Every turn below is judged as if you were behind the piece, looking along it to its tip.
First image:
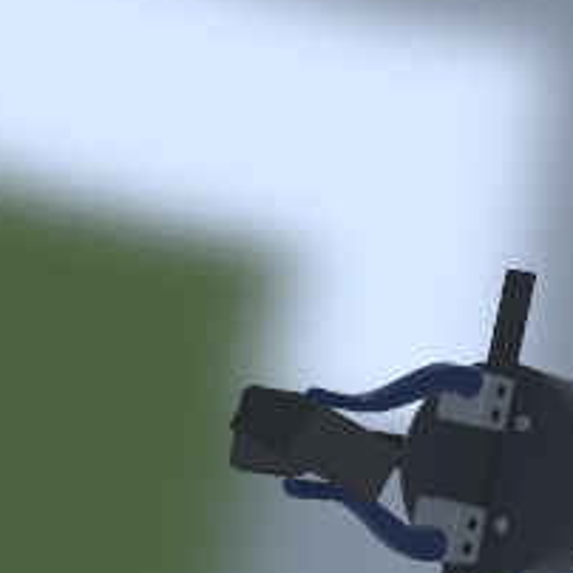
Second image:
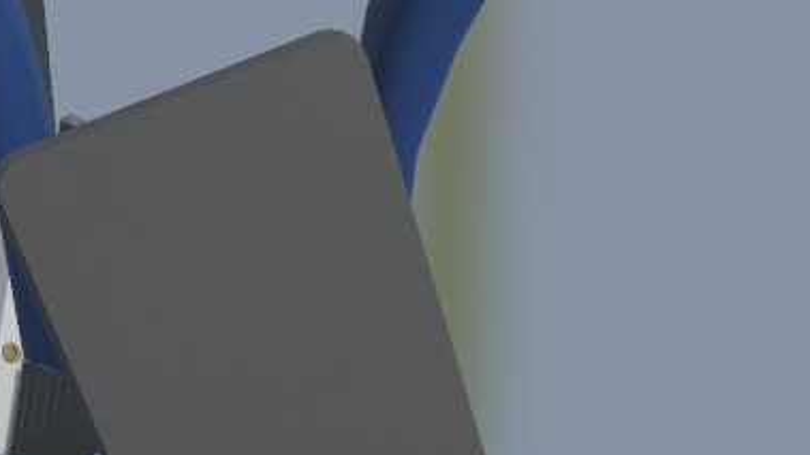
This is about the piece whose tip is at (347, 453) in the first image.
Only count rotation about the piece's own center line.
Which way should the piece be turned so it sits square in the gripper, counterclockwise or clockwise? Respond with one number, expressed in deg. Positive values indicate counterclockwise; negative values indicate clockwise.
-18
